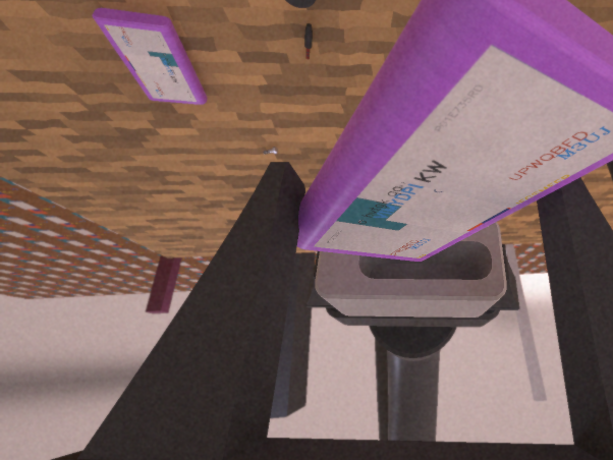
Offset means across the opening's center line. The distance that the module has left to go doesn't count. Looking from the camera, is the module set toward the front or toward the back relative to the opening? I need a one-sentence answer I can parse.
It is set toward the back.
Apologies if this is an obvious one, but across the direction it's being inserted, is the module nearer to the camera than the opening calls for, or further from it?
further
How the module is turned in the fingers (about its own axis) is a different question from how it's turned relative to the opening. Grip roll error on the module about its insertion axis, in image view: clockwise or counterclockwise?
counterclockwise
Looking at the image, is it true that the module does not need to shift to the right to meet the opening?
No
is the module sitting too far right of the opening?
no
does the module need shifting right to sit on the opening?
yes
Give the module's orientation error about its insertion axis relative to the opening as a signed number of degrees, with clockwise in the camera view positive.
-5°
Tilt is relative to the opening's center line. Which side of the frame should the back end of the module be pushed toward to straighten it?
Left
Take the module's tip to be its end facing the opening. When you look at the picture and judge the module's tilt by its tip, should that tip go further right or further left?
The tip should go further right.
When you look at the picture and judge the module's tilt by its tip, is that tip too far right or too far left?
The tip is too far left.
